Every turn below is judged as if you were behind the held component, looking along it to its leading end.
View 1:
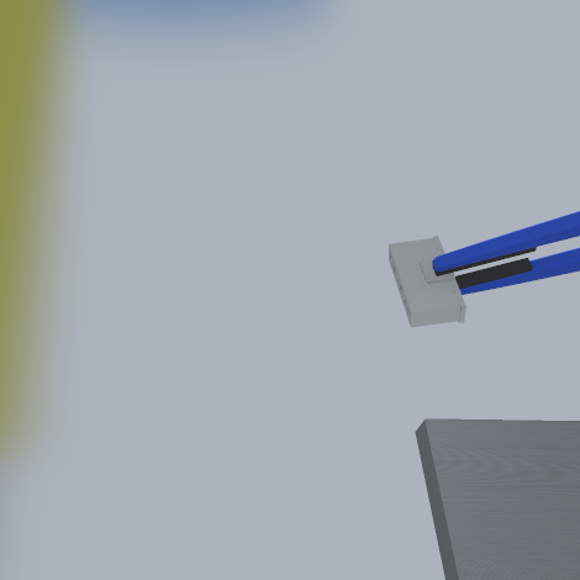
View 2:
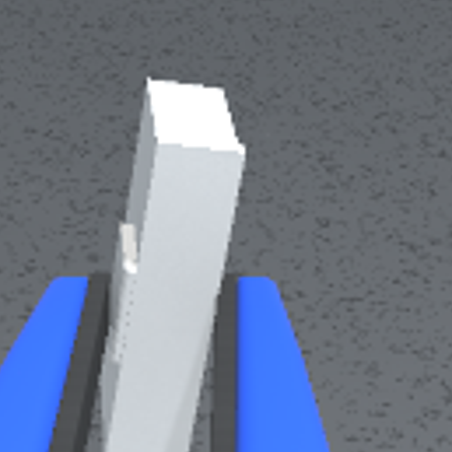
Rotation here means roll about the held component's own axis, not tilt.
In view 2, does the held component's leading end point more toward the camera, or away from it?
Away

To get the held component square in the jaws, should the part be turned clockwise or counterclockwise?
Counterclockwise
